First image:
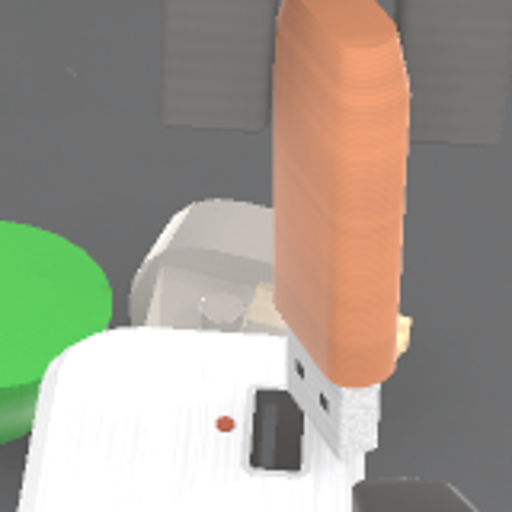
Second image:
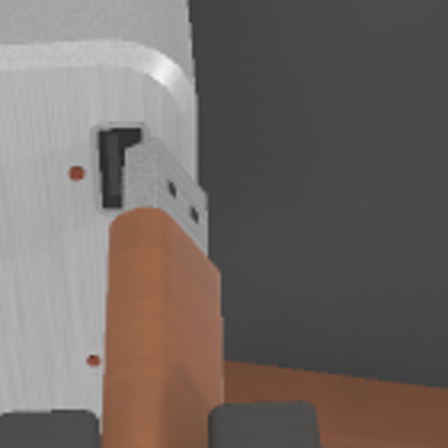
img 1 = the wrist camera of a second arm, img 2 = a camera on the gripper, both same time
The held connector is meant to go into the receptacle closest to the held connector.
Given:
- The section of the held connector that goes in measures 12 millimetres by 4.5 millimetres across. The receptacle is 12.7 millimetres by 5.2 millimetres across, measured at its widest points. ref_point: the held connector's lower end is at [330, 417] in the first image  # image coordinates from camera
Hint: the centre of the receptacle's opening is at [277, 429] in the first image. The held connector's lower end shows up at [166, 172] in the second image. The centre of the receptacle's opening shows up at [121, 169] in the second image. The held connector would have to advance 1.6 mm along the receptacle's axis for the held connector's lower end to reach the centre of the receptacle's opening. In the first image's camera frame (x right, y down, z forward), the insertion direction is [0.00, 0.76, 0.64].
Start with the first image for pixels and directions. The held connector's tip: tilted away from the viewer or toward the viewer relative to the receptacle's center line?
Away

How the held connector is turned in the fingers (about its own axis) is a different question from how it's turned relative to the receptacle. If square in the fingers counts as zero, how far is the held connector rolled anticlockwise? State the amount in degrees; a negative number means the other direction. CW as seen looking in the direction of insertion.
30
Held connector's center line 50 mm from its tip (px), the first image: [341, 27]

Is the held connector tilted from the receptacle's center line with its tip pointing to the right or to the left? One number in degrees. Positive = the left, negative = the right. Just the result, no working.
-3

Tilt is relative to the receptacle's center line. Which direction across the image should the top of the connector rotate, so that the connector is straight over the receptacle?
Right

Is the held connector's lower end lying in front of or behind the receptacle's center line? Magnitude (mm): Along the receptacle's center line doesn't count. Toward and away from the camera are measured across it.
Behind, 1 mm

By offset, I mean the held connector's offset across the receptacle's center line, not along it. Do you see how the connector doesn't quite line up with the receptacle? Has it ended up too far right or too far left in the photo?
It's ended up too far right.
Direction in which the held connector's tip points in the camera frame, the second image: [0.05, -0.82, 0.57]
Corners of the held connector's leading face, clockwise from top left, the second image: [123, 148], [156, 134], [207, 195], [175, 207]

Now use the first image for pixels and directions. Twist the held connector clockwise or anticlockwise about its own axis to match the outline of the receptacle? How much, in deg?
Clockwise, 30°

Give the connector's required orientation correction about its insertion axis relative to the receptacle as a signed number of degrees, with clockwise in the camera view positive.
30°
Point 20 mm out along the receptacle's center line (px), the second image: [124, 290]
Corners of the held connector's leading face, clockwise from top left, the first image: [284, 387], [323, 373], [378, 449], [338, 463]
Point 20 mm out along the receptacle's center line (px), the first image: [289, 275]
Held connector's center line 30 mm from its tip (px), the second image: [165, 382]
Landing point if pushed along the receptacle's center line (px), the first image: [329, 429]
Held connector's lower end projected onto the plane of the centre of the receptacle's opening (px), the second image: [165, 163]
